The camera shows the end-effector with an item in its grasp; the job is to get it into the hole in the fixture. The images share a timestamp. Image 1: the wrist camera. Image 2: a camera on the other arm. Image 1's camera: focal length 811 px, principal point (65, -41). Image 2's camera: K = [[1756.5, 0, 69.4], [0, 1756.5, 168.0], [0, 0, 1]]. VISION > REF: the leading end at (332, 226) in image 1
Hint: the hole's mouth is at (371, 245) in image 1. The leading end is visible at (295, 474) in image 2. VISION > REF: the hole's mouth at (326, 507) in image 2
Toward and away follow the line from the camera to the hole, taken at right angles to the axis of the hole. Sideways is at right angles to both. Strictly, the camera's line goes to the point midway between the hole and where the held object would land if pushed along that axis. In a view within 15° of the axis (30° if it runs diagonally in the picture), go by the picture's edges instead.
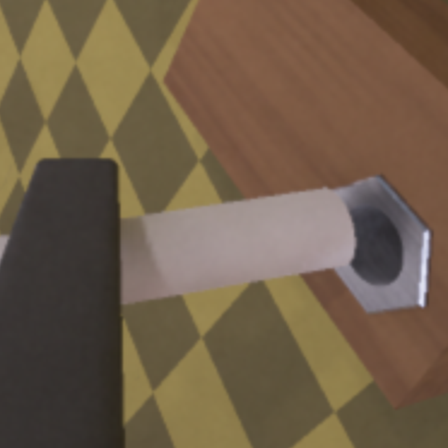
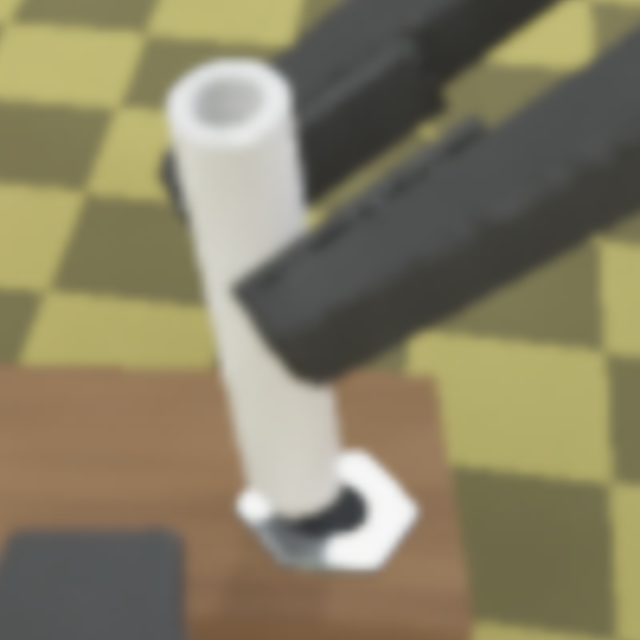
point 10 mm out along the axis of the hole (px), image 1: (323, 253)
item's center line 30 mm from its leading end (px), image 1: (151, 255)
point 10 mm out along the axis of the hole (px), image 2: (330, 447)
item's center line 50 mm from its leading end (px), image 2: (244, 199)
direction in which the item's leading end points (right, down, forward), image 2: [0.19, 0.69, 0.69]
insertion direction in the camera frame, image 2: [0.03, 0.84, 0.55]
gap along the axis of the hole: 0.50 cm
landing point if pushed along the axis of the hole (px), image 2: (294, 503)
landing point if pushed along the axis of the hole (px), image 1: (355, 222)
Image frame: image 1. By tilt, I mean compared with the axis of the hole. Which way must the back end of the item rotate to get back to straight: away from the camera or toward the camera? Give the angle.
Toward the camera, 15°
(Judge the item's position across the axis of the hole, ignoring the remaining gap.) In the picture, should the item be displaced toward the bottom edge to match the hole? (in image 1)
Yes
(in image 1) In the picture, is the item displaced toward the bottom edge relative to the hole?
No
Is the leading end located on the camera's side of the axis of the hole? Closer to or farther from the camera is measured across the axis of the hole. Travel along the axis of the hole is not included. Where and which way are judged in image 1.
no
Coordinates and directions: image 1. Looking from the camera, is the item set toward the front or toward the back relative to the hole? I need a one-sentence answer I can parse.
It is set toward the back.
